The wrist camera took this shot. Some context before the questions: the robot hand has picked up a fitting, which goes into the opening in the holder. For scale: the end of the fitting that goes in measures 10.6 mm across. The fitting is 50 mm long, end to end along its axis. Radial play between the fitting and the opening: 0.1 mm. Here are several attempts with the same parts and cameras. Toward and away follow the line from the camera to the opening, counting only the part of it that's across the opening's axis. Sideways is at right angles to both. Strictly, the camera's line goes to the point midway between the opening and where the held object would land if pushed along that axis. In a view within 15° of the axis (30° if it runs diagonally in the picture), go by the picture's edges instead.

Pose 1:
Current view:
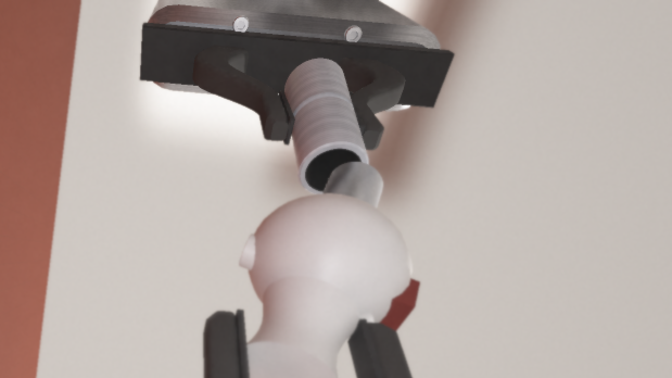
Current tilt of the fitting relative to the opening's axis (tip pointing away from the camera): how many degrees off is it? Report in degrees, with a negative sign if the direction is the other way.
+12
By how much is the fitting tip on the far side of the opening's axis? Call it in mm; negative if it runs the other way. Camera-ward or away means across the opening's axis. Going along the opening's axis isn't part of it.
+2
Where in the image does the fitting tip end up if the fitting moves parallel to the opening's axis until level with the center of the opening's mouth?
(353, 172)

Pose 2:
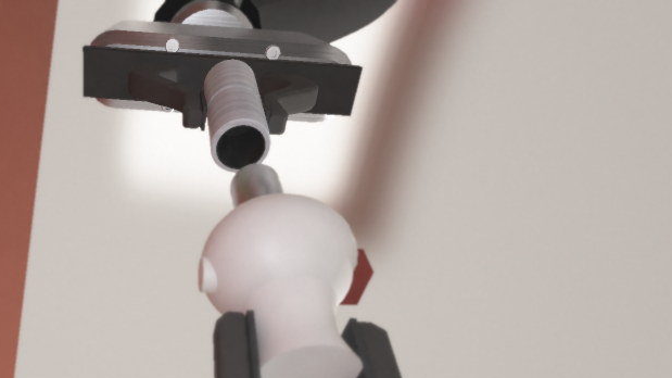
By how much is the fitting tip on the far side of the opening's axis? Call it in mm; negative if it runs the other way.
+1
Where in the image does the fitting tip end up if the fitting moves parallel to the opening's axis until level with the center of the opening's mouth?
(247, 149)

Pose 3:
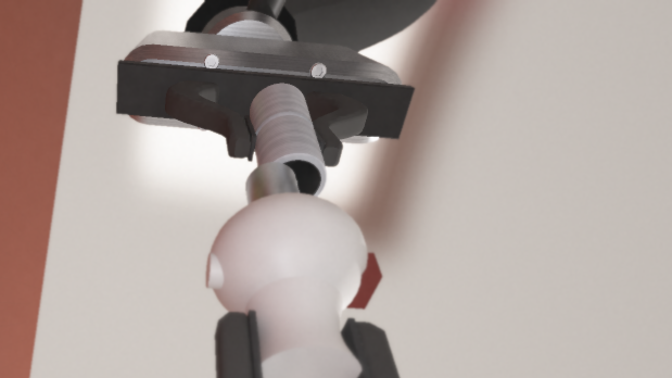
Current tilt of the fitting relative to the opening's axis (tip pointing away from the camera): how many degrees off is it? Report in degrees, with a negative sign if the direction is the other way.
0
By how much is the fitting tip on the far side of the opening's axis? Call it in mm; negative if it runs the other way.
-2
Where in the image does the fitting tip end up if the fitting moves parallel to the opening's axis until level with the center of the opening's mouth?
(270, 182)

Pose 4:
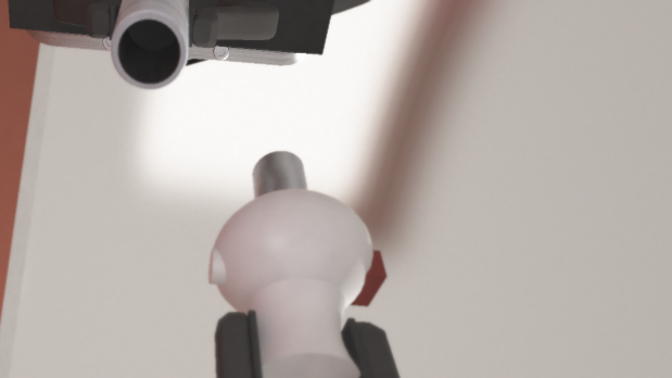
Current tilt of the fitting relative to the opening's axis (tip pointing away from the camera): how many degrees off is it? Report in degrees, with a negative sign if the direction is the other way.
-4
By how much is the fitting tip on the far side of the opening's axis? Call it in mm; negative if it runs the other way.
+26
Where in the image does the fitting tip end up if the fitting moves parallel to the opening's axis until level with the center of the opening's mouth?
(276, 166)

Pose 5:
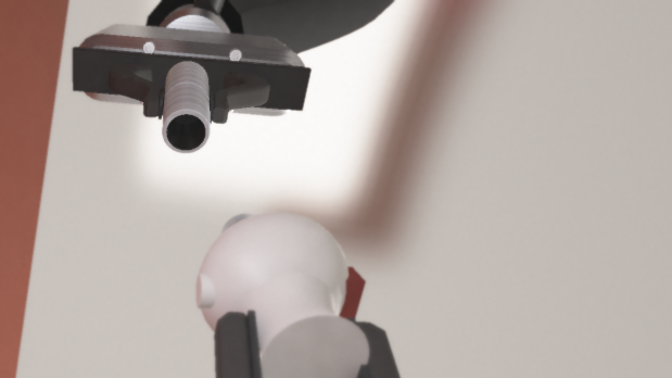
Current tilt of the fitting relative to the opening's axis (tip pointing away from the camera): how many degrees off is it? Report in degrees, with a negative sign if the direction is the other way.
+18
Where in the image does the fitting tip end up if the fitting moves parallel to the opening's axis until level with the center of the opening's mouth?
(233, 133)

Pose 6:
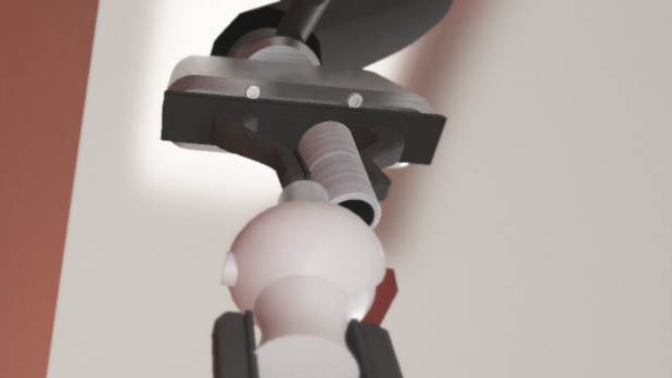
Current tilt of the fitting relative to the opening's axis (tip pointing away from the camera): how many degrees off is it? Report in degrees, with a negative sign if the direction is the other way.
+9
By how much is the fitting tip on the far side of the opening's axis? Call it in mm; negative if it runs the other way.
-11
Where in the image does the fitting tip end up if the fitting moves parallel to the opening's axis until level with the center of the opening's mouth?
(301, 194)

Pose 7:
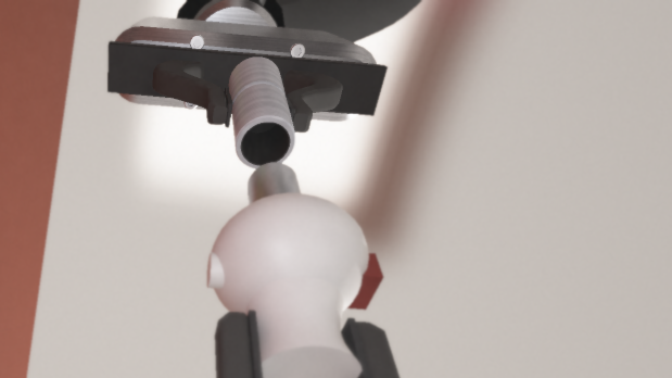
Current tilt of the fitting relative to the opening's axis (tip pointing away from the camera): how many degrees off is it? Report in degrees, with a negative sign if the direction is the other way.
0
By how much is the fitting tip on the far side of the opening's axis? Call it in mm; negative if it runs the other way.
0
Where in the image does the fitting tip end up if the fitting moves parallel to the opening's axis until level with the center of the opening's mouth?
(265, 144)

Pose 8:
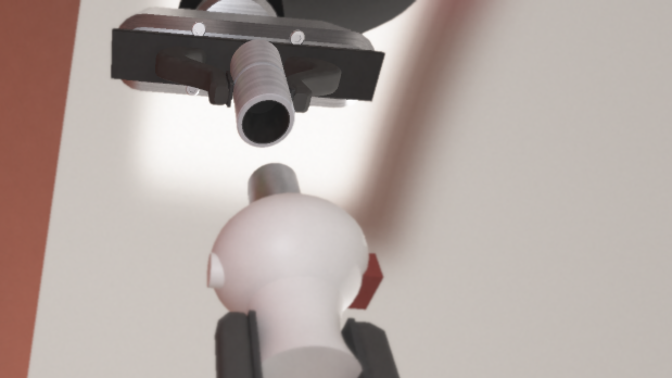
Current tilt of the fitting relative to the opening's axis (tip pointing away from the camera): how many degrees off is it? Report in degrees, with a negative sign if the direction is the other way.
0
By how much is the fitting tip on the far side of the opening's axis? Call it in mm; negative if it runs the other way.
+1
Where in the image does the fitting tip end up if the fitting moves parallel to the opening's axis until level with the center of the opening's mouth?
(262, 128)
